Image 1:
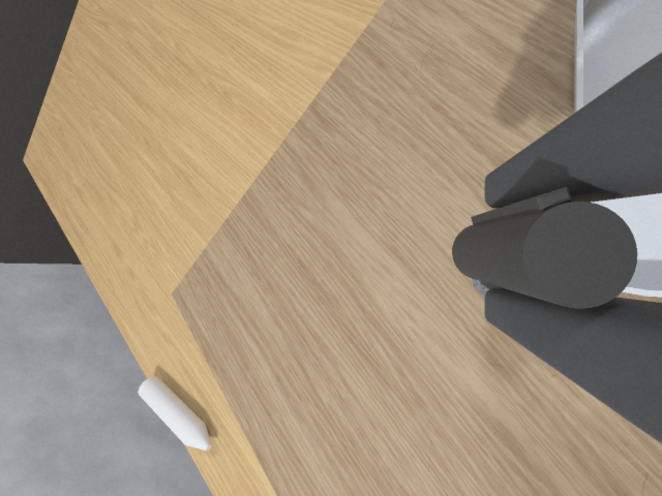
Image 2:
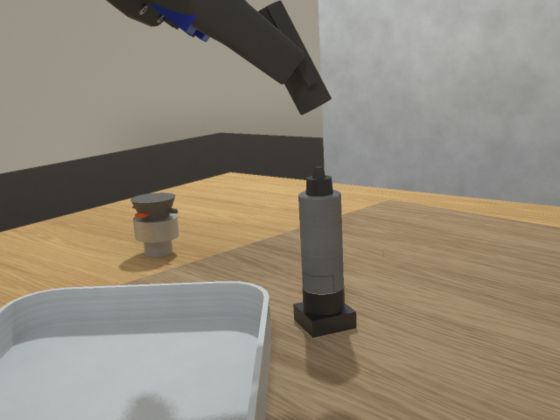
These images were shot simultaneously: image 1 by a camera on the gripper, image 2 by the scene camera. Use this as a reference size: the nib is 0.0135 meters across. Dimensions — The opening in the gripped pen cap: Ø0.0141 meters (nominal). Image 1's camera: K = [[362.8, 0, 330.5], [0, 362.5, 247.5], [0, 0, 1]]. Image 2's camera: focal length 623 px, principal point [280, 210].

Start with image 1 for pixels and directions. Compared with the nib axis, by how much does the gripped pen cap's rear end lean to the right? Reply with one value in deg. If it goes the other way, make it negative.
25

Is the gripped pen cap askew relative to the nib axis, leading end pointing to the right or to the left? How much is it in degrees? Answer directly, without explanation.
left, 25°

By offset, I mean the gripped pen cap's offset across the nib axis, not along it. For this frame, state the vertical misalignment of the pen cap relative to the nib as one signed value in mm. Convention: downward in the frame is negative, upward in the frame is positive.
+7 mm

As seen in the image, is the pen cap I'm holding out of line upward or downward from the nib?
upward

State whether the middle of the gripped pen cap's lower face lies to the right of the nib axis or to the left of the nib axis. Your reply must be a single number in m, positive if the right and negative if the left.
0.000

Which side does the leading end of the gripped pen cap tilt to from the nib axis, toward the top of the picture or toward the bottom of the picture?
up

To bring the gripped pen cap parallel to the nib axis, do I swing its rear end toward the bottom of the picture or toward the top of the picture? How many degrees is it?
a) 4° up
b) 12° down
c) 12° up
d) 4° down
a
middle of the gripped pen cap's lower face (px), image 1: [480, 251]
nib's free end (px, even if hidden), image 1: [494, 274]
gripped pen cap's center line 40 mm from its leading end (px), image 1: [550, 254]
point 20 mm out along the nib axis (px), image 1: [485, 274]
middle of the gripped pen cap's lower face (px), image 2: [316, 107]
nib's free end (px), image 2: [318, 167]
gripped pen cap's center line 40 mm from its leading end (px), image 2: [274, 27]
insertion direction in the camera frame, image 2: [0.05, 0.97, 0.24]
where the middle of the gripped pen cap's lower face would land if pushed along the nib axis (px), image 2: [318, 169]
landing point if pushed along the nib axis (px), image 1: [495, 255]

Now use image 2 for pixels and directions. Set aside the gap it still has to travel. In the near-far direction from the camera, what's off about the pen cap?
It's too near the camera.
